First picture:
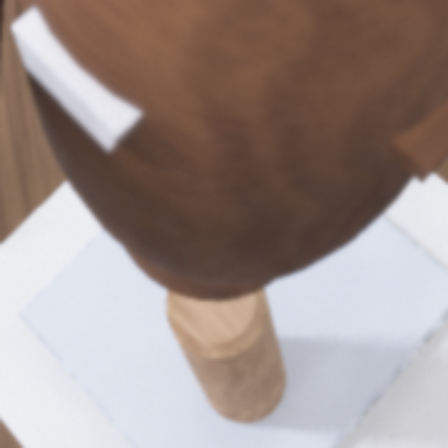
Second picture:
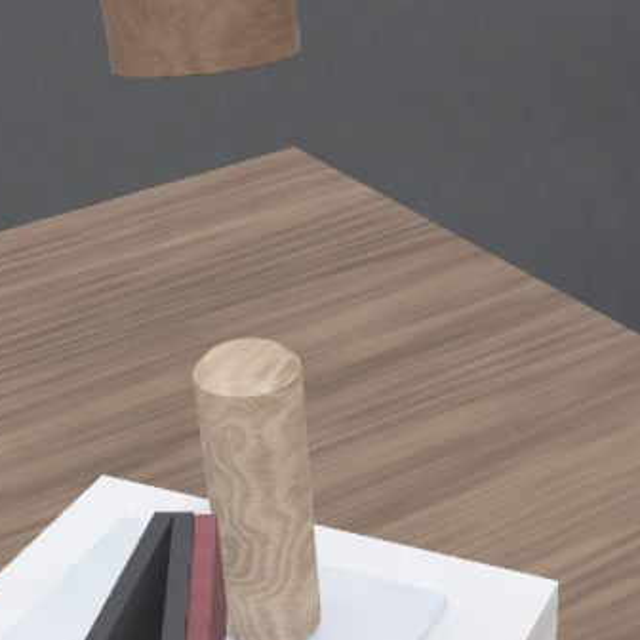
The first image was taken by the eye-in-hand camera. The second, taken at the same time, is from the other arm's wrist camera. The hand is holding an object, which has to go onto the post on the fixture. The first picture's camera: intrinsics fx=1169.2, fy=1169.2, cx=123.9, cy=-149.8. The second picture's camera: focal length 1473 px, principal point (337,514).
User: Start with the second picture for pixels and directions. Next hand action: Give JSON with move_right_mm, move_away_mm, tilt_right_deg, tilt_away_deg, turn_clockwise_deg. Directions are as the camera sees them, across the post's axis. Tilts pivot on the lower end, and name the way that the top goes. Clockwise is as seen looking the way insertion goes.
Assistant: {"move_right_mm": 1.3, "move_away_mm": -4.4, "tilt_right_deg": 1, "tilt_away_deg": -10, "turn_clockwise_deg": 0}
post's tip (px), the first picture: (214,300)
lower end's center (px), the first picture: (209,199)
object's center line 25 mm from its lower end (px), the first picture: (221,130)
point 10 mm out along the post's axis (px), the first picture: (208,283)
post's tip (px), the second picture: (245,358)
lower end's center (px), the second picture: (206,61)
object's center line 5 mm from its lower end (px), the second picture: (201,26)
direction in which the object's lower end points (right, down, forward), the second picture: [0.09, 0.90, 0.43]
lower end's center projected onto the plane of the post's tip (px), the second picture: (237,346)
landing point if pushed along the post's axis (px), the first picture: (240,298)
